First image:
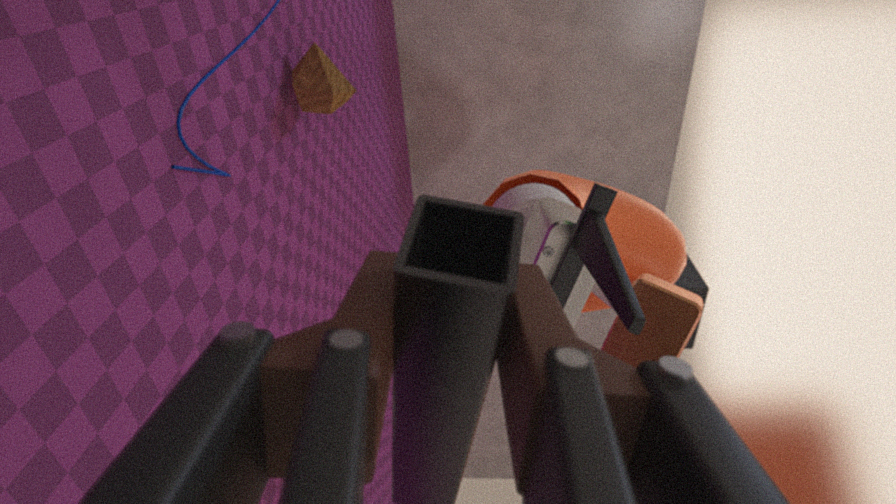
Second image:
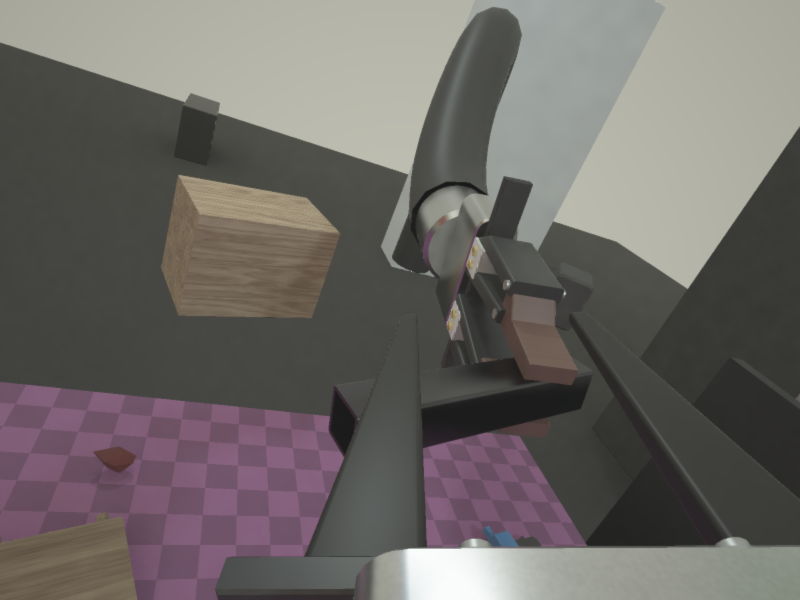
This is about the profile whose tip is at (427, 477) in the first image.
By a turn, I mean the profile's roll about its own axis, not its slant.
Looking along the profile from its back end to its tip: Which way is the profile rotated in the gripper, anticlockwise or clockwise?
Clockwise
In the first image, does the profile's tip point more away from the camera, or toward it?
Away
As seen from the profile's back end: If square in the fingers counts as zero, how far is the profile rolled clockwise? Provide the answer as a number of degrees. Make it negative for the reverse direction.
+7.9
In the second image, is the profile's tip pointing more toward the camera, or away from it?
Toward
